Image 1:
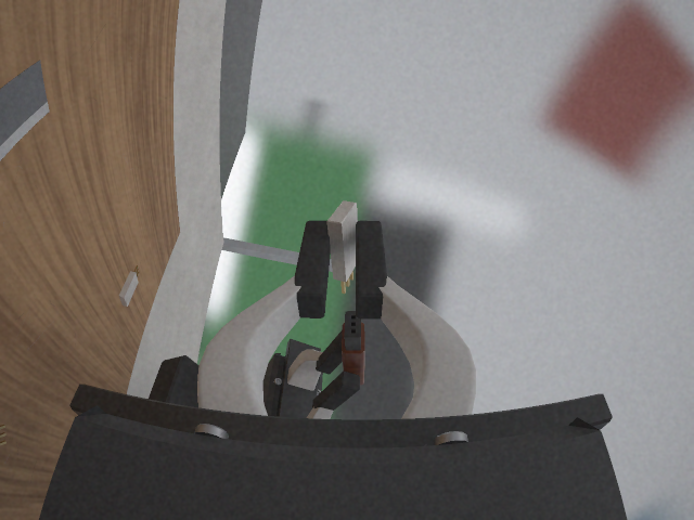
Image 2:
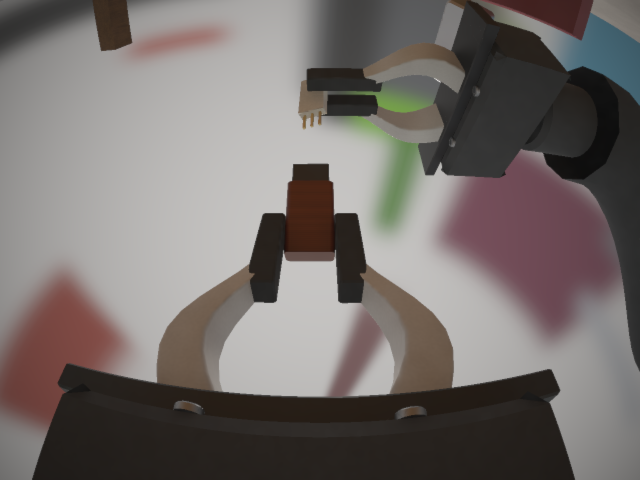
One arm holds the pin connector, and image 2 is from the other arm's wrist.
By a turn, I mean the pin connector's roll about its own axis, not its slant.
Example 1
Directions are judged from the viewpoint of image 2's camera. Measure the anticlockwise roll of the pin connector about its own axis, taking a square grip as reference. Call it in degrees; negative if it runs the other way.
21
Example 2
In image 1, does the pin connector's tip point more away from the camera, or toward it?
Away
